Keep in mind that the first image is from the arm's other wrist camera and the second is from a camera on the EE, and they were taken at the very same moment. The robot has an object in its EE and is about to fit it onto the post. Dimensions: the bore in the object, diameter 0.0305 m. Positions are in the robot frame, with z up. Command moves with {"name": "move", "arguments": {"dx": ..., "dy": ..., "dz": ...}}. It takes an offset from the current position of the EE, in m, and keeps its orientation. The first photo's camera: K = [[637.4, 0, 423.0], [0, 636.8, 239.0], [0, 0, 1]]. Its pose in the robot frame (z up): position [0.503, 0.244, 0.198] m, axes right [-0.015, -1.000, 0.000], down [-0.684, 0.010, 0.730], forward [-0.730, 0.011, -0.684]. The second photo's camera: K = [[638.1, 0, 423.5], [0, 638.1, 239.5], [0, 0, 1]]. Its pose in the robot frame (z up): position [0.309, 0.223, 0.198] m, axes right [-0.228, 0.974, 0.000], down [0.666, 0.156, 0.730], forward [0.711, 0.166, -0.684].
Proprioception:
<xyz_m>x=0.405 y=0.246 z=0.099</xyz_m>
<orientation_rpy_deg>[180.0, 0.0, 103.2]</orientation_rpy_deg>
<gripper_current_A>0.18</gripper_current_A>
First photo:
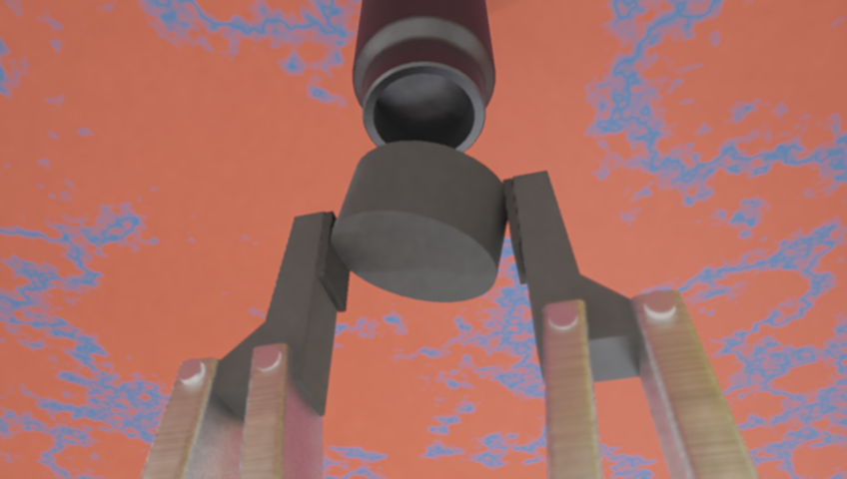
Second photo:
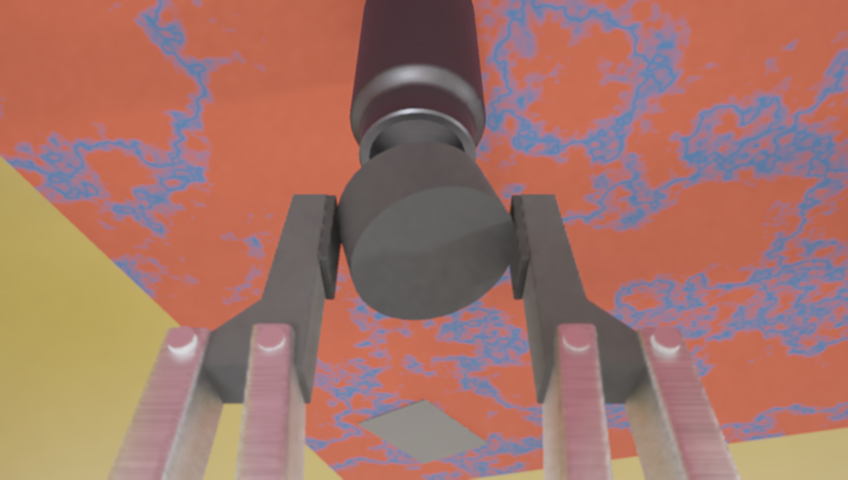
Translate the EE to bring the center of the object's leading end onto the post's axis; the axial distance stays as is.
{"name": "move", "arguments": {"dx": 0.004, "dy": 0.002, "dz": 0.000}}
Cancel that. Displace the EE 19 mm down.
{"name": "move", "arguments": {"dx": 0.000, "dy": 0.000, "dz": -0.019}}
